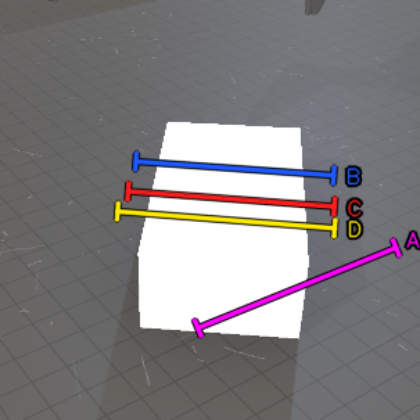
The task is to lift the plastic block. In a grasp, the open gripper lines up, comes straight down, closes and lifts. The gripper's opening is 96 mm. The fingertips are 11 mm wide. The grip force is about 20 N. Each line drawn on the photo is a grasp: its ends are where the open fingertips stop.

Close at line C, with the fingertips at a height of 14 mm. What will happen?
It's held firmly, and lifts cleanly.
